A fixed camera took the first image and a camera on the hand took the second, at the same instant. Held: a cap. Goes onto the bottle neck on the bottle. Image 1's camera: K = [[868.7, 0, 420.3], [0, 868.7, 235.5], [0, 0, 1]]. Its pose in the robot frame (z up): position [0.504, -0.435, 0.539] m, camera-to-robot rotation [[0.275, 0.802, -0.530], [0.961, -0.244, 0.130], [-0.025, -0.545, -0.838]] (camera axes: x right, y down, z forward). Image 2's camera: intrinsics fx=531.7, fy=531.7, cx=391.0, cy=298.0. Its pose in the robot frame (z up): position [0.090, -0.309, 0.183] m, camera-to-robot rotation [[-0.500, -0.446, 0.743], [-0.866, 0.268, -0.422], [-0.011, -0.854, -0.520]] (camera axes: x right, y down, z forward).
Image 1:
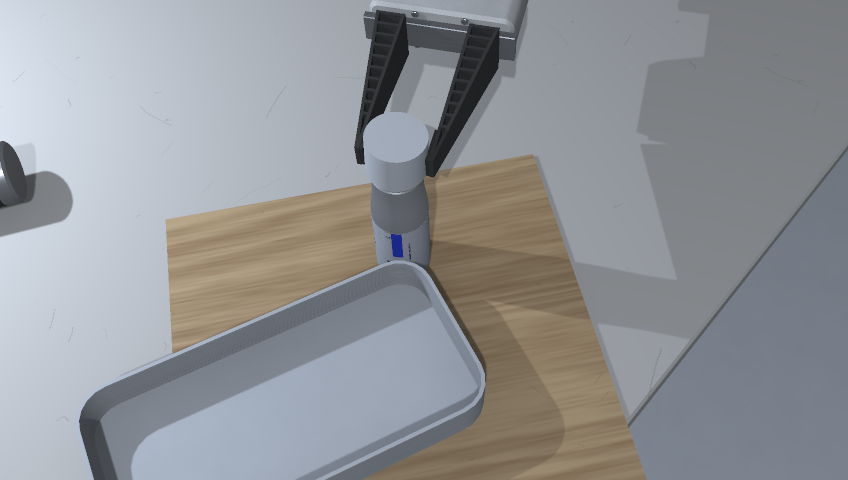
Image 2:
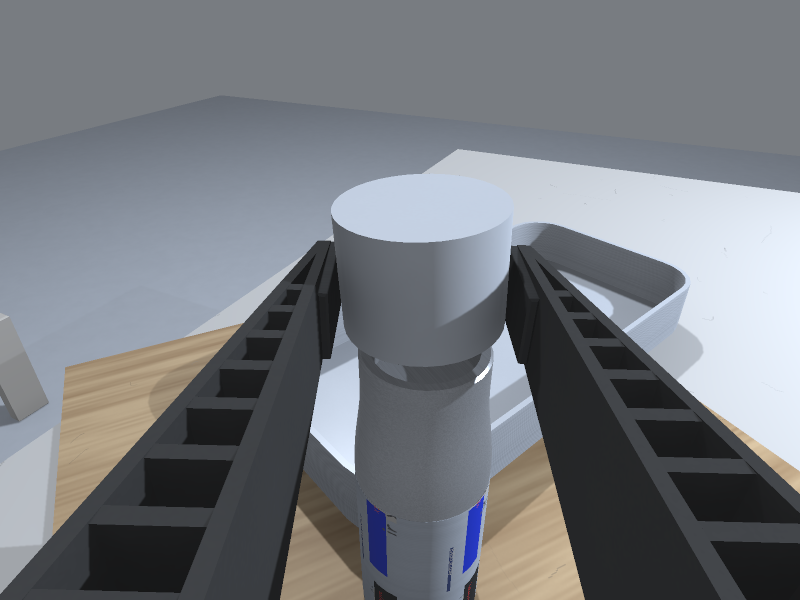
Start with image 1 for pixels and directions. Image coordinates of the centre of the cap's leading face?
(396, 166)
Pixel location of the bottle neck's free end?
(396, 172)
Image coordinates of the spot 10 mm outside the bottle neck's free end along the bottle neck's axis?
(396, 162)
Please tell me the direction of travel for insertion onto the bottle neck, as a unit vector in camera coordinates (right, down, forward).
[0.03, 0.55, 0.84]
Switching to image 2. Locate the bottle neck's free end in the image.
(425, 347)
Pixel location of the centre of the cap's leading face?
(423, 317)
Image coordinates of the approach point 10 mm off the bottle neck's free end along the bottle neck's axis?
(426, 313)
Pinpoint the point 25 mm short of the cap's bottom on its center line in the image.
(421, 221)
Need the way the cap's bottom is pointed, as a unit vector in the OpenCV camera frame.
[0.05, 0.85, 0.52]
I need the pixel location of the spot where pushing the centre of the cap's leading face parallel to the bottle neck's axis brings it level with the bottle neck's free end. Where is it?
(422, 343)
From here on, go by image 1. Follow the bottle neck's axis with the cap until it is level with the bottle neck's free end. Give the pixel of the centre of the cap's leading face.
(397, 174)
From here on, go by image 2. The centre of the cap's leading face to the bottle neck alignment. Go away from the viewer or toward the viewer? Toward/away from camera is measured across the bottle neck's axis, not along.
Toward
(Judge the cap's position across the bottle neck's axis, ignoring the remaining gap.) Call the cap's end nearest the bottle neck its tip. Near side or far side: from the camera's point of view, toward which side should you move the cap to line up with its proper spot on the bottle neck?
Near side
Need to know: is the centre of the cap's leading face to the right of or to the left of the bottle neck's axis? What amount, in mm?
Left, 0.6 mm
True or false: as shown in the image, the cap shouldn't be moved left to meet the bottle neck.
True
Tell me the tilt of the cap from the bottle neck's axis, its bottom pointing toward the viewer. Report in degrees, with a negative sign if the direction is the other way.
0
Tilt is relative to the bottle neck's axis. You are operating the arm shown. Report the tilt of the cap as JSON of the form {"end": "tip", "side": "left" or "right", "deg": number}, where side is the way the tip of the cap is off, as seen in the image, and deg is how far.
{"end": "tip", "side": "right", "deg": 2}
